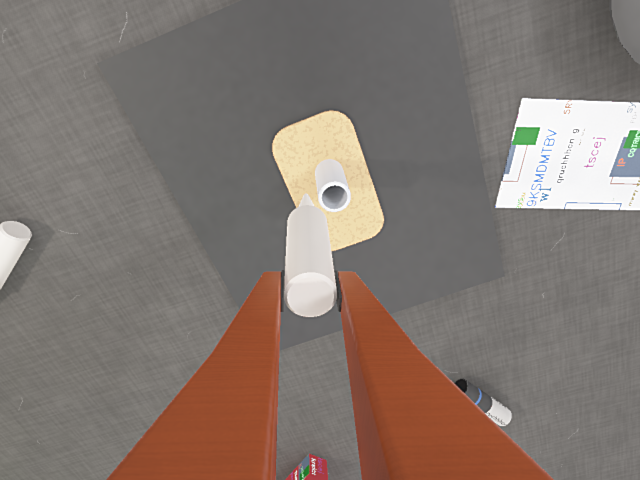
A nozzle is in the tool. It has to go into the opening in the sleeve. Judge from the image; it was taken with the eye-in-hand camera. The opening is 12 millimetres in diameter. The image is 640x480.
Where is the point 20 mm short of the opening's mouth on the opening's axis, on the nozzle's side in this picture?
(338, 215)

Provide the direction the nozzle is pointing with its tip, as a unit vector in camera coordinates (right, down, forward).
[-0.04, -0.45, 0.89]

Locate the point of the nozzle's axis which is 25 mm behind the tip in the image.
(307, 218)

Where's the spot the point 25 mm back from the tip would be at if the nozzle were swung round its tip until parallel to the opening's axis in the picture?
(307, 219)

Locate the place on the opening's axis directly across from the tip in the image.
(335, 202)

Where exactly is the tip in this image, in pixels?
(306, 195)

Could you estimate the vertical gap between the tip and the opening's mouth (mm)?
6

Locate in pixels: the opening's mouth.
(334, 197)

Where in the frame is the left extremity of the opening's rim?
(321, 199)

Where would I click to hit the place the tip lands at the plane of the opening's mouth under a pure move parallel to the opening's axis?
(305, 191)

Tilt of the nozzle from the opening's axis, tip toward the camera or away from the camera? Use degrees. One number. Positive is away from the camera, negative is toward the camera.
+1

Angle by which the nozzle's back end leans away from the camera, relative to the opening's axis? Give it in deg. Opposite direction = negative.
-1

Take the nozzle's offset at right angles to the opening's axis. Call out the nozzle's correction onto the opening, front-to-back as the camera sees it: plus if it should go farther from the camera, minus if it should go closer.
+5 mm

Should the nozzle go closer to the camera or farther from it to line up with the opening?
Farther

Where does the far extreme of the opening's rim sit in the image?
(336, 209)

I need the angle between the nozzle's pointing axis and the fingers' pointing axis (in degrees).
1
